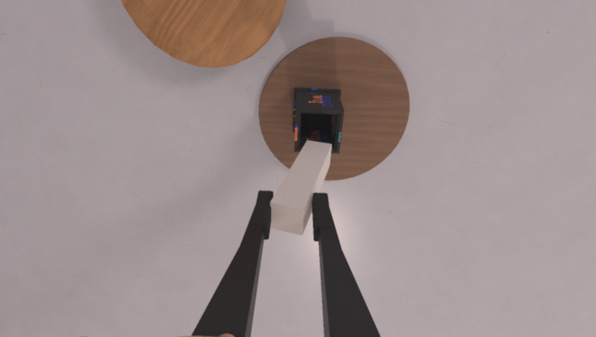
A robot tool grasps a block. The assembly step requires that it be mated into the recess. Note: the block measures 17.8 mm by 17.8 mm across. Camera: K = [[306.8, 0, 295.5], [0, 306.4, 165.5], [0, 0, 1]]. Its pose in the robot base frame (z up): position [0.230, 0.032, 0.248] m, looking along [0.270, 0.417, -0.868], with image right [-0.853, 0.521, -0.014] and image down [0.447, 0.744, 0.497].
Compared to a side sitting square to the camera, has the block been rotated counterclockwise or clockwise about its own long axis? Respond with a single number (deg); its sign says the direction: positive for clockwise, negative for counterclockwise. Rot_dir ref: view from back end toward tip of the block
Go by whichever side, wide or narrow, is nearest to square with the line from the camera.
-18

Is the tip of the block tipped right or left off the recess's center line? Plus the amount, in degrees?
right, 16°

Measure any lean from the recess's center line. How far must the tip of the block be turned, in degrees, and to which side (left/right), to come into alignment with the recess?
16 degrees, left

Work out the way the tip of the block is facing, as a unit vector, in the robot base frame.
[-0.24, 0.12, -0.96]

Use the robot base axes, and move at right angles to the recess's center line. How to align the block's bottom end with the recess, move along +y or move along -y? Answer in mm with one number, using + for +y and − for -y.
-12.9

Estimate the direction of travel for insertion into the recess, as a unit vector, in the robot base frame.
[0.00, 0.00, -1.00]

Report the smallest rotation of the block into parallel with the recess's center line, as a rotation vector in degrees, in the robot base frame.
[-7, -14, 0]

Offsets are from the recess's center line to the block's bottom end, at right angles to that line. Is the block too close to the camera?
No.

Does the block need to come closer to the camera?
Yes.

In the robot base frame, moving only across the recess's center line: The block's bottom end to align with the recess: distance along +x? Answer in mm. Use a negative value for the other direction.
-7.3
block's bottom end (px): (318, 153)
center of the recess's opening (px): (318, 131)
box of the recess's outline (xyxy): [299, 114, 338, 148]
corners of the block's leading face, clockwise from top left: (307, 140), (331, 144), (329, 165), (305, 161)
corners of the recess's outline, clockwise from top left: (301, 114), (338, 115), (334, 148), (299, 147)
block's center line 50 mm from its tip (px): (299, 192)
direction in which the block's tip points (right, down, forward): [0.28, -0.49, 0.82]
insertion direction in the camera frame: [0.01, -0.50, 0.87]
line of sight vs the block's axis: 30°
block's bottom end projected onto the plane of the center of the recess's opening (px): (318, 150)
